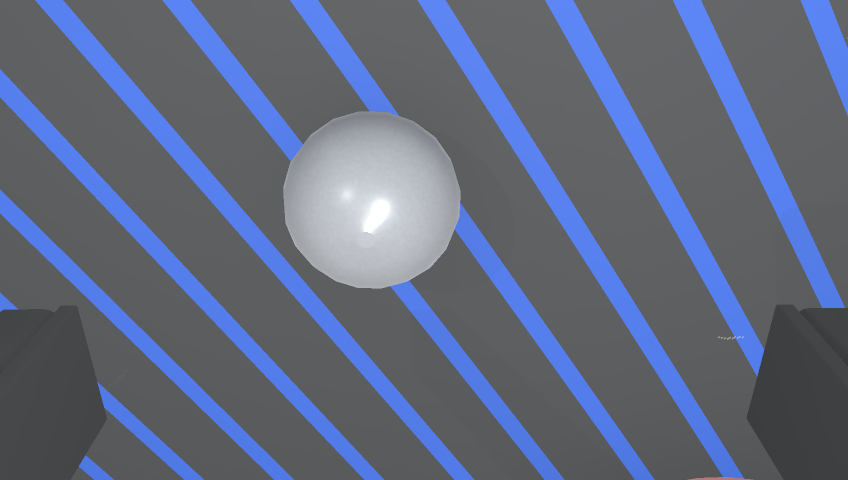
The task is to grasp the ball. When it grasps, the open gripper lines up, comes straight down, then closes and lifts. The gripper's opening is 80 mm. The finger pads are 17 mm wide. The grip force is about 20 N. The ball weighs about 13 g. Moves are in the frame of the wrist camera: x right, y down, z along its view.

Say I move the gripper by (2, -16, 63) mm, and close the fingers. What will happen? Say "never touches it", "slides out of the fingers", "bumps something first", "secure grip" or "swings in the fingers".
secure grip
